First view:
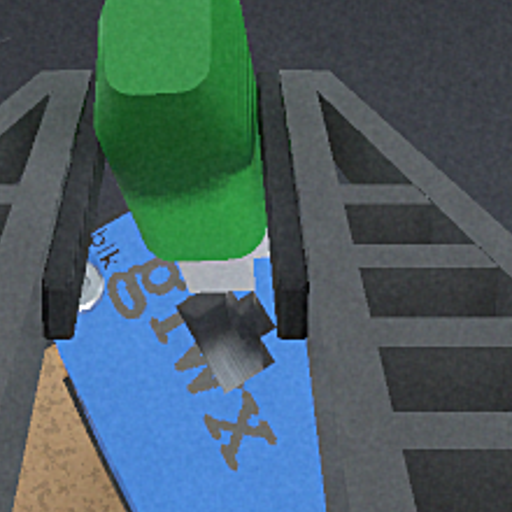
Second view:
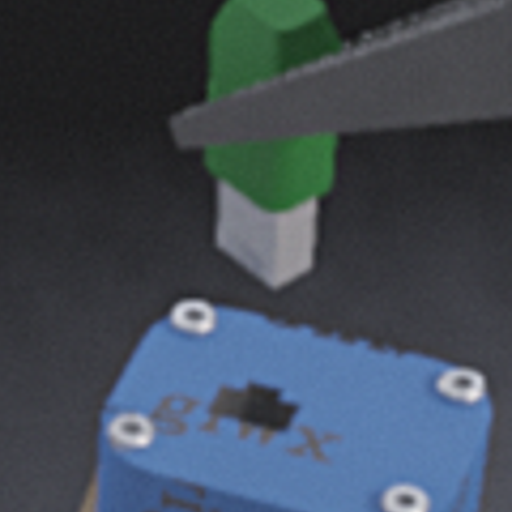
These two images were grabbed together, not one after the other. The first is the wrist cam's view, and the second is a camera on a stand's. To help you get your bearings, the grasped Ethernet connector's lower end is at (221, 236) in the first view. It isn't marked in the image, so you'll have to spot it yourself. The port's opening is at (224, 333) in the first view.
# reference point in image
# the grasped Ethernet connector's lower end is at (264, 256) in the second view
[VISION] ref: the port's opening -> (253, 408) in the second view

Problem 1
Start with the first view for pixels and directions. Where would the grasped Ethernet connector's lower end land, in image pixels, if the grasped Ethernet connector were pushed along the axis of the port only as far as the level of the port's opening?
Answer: (231, 320)

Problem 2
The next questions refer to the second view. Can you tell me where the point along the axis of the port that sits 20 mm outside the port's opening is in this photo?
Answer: (263, 299)

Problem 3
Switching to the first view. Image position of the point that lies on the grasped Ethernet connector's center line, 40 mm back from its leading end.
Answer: (167, 58)

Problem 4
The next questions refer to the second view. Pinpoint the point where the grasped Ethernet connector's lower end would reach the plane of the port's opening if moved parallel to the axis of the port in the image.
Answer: (250, 401)

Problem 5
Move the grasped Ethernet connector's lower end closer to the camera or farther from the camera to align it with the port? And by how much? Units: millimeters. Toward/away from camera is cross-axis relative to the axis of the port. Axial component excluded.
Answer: Closer, 2 mm

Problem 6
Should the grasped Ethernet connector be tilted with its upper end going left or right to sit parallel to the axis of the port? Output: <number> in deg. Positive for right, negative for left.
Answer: 2

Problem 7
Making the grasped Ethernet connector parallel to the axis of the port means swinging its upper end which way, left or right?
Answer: Right

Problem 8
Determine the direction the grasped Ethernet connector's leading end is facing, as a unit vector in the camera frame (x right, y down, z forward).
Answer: [0.08, 0.67, 0.74]

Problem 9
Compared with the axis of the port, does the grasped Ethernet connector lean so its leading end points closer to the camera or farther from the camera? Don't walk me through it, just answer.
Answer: Farther

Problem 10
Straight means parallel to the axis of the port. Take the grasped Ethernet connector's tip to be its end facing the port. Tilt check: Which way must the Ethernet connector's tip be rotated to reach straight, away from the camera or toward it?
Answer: The tip must be rotated 4° toward the camera.

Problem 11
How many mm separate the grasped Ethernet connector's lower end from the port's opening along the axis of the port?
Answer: 26 mm

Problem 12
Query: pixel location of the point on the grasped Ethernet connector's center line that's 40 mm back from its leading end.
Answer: (276, 30)

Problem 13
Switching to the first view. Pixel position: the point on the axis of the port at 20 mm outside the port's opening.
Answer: (216, 272)

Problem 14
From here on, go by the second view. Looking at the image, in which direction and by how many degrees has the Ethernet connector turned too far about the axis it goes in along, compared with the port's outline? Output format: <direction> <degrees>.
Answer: clockwise 30
